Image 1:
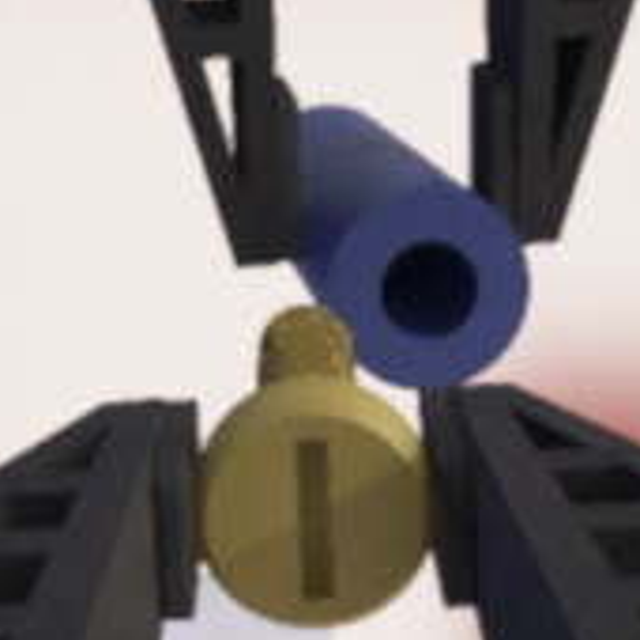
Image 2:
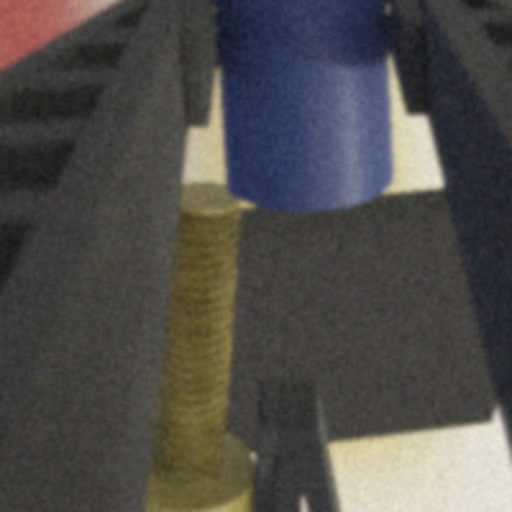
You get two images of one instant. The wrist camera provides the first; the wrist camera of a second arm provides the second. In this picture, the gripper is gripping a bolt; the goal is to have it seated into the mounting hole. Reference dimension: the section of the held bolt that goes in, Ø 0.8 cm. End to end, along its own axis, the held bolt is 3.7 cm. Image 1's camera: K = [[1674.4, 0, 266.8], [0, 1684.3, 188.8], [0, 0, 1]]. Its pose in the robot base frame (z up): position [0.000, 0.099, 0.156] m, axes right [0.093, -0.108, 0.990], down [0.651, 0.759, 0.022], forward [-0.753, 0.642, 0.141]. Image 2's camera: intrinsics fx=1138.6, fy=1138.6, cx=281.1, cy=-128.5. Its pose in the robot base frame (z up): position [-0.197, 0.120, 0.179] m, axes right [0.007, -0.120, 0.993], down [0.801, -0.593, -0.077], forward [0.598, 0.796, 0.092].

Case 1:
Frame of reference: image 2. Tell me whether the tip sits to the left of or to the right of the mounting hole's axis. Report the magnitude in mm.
11.2 mm left
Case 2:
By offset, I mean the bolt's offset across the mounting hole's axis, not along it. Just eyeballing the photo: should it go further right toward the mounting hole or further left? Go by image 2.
It should go further right.
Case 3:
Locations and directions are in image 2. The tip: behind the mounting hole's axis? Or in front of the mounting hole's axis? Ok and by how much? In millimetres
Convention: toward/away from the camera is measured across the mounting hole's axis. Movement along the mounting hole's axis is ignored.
3.8 mm behind
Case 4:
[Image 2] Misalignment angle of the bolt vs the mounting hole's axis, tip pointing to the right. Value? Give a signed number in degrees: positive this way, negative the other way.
7
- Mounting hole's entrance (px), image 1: (429, 290)
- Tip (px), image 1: (304, 347)
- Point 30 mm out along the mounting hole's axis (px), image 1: (526, 396)
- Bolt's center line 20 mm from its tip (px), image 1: (309, 428)
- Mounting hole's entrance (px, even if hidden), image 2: (309, 176)
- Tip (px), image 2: (205, 194)
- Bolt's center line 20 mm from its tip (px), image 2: (193, 368)
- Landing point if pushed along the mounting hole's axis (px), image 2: (204, 170)
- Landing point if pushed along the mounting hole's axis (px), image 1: (299, 339)
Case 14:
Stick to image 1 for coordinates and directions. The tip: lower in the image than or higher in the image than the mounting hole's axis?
Lower
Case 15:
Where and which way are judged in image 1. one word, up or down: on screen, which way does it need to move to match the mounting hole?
up
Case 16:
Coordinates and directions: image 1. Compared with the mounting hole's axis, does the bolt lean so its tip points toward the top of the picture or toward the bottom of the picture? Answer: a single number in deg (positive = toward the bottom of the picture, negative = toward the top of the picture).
-1
